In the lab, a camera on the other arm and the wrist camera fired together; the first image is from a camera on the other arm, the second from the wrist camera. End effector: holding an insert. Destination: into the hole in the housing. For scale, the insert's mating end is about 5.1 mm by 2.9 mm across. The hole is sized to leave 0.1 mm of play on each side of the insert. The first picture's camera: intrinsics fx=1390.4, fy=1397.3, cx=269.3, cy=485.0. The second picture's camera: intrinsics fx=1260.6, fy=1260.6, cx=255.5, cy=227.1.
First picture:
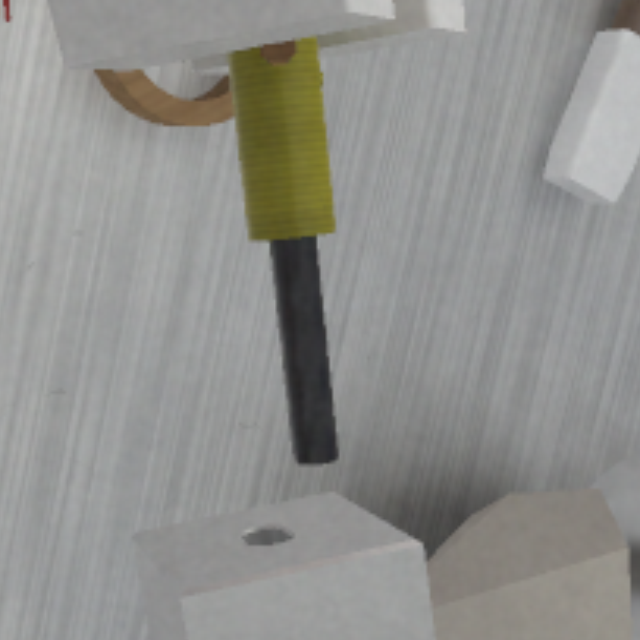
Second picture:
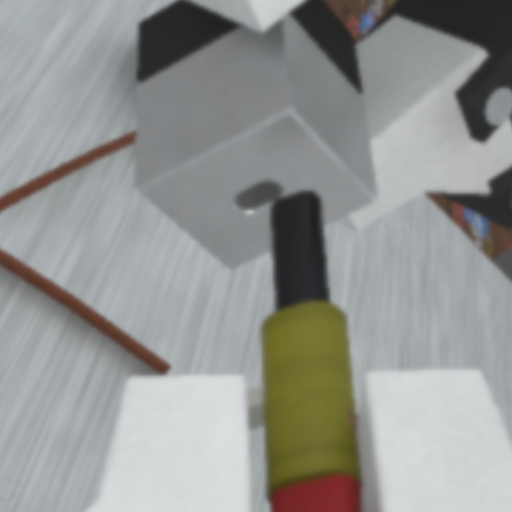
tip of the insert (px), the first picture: (315, 458)
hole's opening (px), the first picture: (266, 535)
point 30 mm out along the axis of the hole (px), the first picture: (202, 112)
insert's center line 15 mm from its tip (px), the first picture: (291, 235)
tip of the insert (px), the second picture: (295, 203)
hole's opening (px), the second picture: (258, 197)
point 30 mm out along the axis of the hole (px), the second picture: (274, 448)
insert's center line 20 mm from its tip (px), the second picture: (306, 370)
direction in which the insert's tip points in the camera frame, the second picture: [-0.03, -0.74, 0.67]
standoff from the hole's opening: 6 mm
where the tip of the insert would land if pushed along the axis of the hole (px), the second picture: (291, 157)
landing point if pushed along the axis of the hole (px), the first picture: (327, 544)

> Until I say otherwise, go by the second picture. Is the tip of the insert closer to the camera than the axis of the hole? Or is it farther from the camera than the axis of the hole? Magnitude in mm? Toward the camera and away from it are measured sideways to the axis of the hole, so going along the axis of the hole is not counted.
6 mm closer

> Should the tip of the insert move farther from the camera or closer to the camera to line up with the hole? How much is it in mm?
6 mm farther

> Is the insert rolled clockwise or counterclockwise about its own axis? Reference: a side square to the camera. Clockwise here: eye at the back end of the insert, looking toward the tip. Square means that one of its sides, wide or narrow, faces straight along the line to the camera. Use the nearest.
counterclockwise

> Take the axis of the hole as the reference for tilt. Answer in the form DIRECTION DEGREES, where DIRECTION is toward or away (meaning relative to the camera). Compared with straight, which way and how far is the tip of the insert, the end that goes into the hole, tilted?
away 2

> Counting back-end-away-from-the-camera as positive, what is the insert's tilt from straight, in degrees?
-2 degrees

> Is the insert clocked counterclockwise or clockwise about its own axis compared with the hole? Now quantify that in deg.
10° clockwise

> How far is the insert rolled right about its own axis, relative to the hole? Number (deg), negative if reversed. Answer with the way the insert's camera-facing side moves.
10

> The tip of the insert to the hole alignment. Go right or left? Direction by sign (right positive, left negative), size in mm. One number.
-4

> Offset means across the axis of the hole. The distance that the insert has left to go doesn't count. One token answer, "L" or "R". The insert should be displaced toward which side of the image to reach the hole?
L
